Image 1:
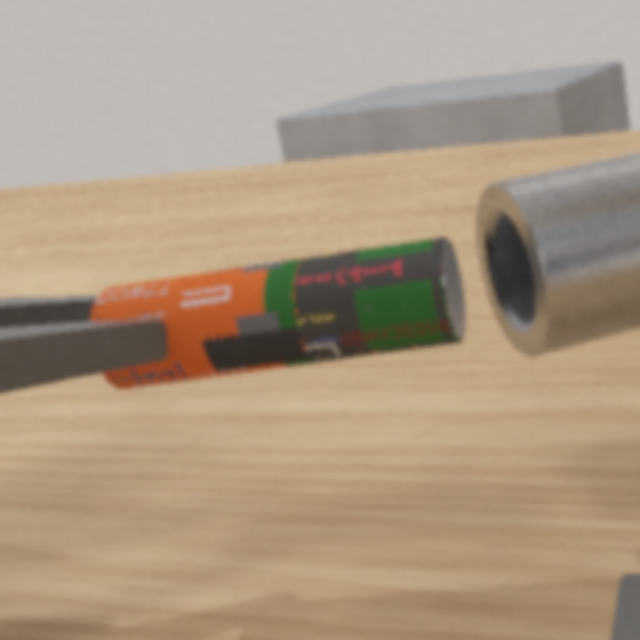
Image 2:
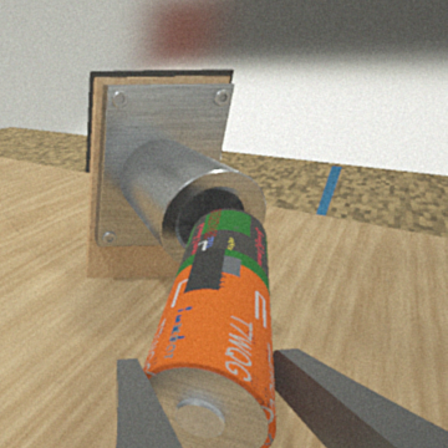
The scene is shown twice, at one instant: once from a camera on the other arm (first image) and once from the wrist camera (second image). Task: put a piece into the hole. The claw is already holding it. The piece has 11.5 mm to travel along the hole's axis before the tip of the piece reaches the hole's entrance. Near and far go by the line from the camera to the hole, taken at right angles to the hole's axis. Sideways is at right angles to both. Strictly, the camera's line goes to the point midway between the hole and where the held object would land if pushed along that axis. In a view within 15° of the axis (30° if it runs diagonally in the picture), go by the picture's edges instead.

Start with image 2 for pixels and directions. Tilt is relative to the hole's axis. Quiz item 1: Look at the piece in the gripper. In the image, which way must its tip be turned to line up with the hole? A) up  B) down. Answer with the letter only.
B

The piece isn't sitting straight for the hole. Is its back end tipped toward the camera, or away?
Toward

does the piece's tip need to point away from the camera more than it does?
no
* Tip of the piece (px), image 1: [454, 289]
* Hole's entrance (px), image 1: [509, 271]
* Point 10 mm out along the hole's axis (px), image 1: [462, 282]
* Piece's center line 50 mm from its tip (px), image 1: [210, 324]
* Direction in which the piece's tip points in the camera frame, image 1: [0.98, -0.14, -0.12]
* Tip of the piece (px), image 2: [227, 240]
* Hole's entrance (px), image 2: [213, 222]
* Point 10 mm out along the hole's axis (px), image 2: [227, 234]
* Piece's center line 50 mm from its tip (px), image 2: [211, 339]
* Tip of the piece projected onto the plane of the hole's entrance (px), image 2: [210, 226]
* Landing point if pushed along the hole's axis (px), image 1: [508, 276]

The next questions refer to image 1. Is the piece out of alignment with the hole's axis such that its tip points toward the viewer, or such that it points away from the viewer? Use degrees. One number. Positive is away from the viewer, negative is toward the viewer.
-28.6
